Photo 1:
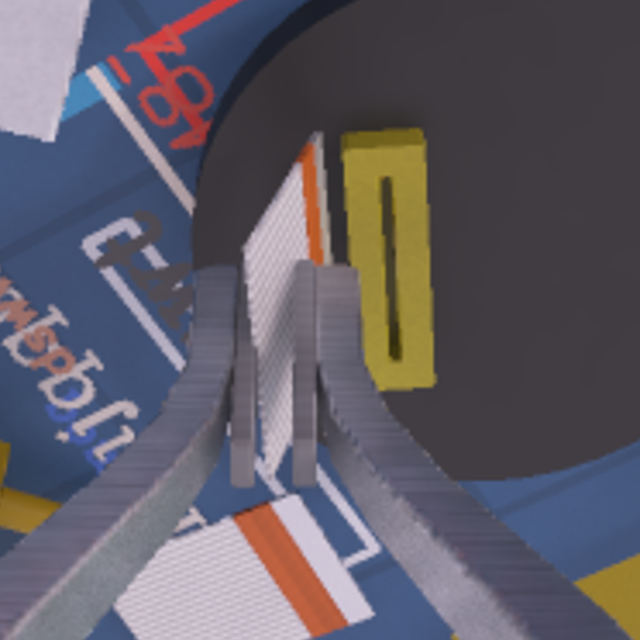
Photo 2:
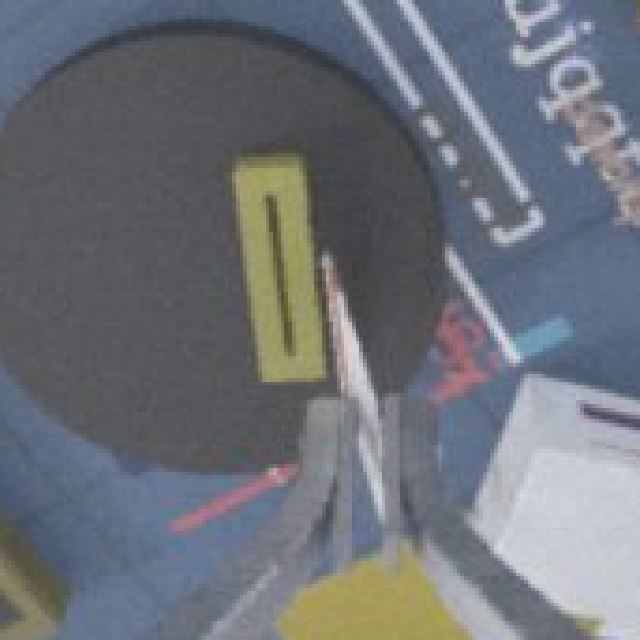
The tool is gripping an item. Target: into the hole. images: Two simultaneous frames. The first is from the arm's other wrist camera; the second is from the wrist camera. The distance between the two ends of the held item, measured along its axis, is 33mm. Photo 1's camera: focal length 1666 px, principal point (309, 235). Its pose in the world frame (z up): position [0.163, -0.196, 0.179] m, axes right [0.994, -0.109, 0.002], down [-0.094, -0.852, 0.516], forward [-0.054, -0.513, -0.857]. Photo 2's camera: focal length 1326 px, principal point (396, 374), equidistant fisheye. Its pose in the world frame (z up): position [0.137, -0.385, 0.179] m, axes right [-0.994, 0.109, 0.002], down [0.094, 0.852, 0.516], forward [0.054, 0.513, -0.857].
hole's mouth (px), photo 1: (390, 273)
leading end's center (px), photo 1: (326, 236)
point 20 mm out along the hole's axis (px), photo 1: (398, 372)
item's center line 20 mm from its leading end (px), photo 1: (287, 310)
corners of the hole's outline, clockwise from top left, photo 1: (379, 178), (391, 178), (401, 362), (390, 363)
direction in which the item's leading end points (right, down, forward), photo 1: [0.21, -0.39, 0.90]
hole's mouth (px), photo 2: (280, 278)
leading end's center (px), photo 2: (335, 325)
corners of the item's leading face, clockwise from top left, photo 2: (322, 254), (329, 253), (347, 391), (341, 392)
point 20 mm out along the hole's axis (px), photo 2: (269, 348)
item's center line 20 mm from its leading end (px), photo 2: (363, 414)
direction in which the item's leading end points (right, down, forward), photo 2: [-0.22, -0.61, 0.76]
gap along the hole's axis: 2.1 mm
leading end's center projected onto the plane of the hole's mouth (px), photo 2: (336, 318)
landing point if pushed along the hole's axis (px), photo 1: (325, 226)
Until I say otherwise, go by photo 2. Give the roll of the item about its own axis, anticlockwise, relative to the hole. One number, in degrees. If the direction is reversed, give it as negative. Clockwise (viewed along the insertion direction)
1
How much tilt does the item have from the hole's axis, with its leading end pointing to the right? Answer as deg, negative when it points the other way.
-13
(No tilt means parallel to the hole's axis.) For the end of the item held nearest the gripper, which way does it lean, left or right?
right
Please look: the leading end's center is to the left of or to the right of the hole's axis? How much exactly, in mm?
8.5 mm right
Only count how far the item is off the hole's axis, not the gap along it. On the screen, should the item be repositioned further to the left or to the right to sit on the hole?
It should be repositioned further to the left.
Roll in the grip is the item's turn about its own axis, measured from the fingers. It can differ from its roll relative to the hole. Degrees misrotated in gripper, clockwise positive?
-4°
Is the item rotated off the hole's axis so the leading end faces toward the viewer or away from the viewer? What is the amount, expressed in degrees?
6 degrees toward
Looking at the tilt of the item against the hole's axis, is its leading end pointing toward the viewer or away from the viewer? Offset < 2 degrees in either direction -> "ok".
toward
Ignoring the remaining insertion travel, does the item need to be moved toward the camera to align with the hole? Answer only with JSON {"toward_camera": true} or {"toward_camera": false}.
{"toward_camera": true}
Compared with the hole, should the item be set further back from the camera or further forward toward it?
Further forward
